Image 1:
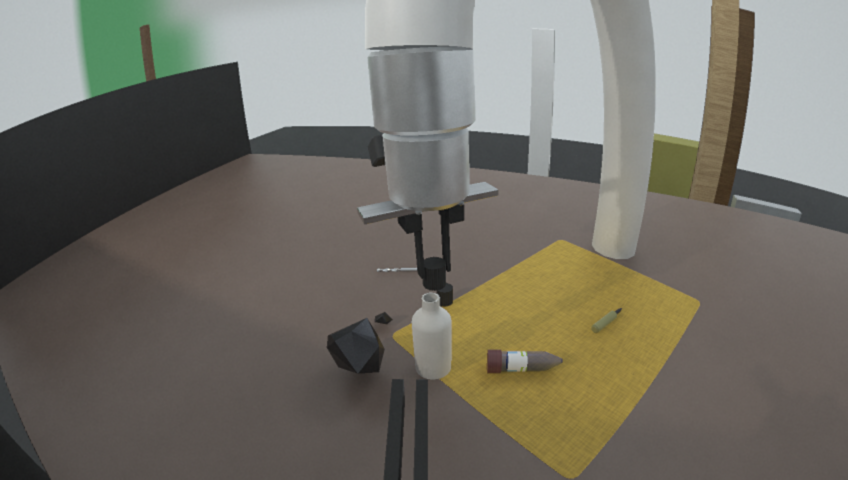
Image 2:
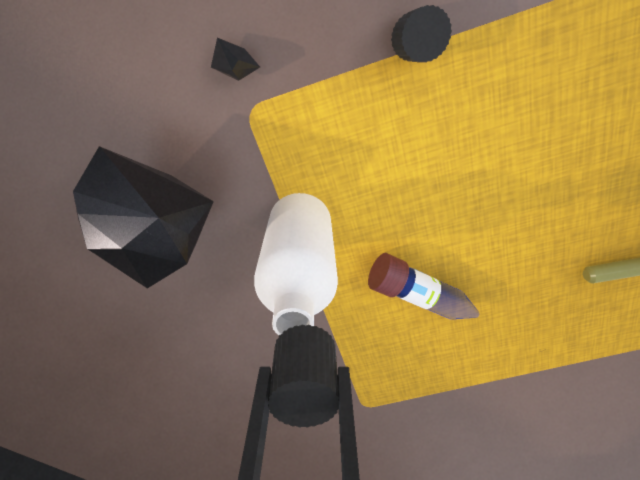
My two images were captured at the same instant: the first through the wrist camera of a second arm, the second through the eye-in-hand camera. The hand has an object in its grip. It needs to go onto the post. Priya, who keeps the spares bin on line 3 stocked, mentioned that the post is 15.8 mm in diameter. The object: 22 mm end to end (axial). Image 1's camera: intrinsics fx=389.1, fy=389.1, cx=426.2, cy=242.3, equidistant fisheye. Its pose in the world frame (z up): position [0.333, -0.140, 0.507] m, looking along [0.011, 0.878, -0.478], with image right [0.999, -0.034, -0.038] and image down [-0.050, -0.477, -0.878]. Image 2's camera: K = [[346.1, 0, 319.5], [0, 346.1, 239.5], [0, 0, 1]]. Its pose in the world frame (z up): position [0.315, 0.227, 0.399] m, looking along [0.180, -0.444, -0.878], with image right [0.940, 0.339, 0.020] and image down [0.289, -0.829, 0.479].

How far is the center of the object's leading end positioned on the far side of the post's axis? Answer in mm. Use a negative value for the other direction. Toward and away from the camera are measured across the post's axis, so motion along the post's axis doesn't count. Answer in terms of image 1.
2.9
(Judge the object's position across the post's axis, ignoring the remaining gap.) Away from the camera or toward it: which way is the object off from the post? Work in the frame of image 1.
away
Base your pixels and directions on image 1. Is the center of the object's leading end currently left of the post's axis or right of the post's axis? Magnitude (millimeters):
Right, 4.0 mm
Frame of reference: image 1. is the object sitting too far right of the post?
yes
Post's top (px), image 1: (430, 297)
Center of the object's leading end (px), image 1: (434, 284)
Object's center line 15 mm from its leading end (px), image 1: (434, 269)
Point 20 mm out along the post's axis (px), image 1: (429, 279)
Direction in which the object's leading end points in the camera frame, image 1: [0.04, 0.88, 0.48]
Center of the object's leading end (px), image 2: (305, 347)
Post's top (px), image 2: (293, 325)
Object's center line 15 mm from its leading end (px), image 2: (304, 384)
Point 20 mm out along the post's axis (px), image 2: (290, 367)
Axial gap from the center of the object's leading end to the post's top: 12.6 mm
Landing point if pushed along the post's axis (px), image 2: (305, 322)
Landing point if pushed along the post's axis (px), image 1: (434, 295)
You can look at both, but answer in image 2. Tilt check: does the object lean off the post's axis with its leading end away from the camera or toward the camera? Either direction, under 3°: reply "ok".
ok
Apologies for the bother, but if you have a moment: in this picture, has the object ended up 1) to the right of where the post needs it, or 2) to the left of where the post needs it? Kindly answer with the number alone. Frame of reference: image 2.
1
